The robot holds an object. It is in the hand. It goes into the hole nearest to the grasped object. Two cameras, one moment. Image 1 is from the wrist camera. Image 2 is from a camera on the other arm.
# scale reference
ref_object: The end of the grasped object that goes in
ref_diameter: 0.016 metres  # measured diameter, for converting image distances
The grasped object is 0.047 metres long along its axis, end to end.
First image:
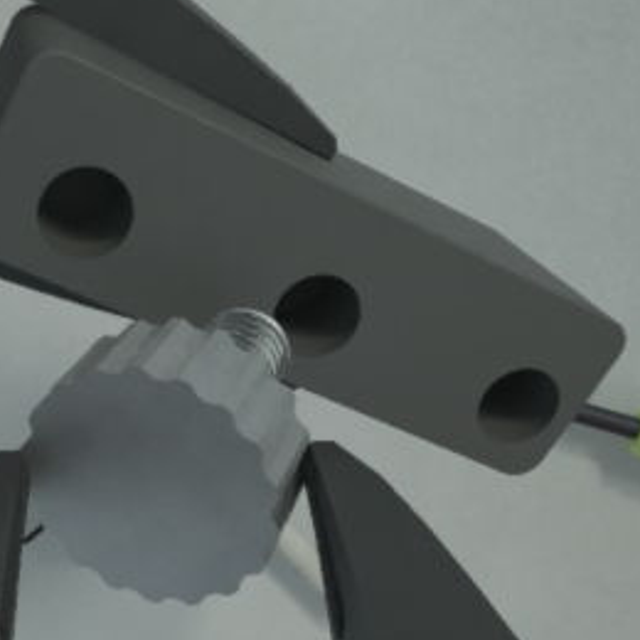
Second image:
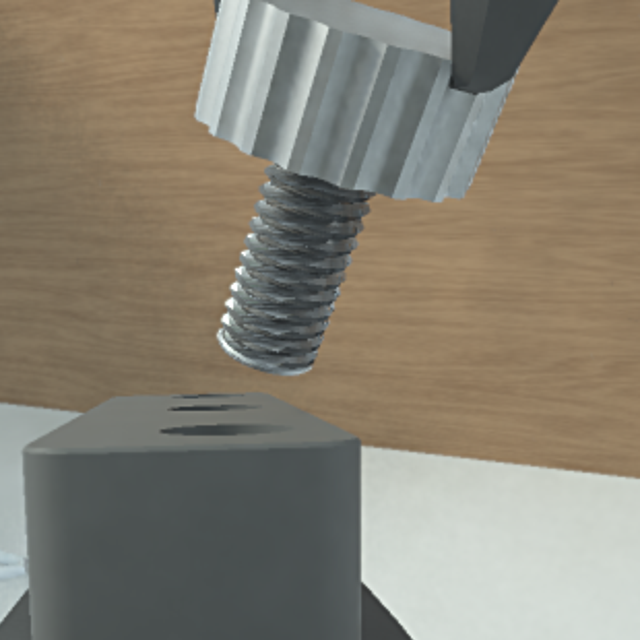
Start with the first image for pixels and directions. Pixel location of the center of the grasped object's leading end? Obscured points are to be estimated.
x=247, y=347
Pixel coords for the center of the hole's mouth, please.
x=316, y=316
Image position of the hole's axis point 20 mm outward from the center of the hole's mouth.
x=351, y=364
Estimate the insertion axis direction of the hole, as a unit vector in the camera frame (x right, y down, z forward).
[-0.11, -0.45, 0.88]
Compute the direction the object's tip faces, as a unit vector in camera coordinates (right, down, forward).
[0.41, -0.45, 0.79]
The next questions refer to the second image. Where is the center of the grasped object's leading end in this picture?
x=265, y=351
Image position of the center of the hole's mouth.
x=215, y=407
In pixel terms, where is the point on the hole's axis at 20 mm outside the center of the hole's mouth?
x=212, y=287
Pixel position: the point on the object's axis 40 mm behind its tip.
x=352, y=80
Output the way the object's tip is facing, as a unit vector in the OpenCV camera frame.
[-0.22, 0.79, 0.56]
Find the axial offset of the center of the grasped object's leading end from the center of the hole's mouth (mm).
9.2 mm
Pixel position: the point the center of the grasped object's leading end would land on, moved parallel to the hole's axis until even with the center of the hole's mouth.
x=266, y=411
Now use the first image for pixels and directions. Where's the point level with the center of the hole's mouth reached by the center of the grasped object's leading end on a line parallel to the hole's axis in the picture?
x=235, y=325
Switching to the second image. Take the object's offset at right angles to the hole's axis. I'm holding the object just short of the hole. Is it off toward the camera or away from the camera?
It's off toward the camera.
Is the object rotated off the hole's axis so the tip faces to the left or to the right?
left
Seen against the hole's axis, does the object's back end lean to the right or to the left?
right
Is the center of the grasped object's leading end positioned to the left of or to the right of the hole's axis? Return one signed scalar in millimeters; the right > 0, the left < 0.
8.2
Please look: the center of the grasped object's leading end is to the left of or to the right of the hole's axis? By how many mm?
right, 8.2 mm
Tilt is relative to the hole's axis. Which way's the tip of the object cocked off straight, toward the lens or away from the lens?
Away
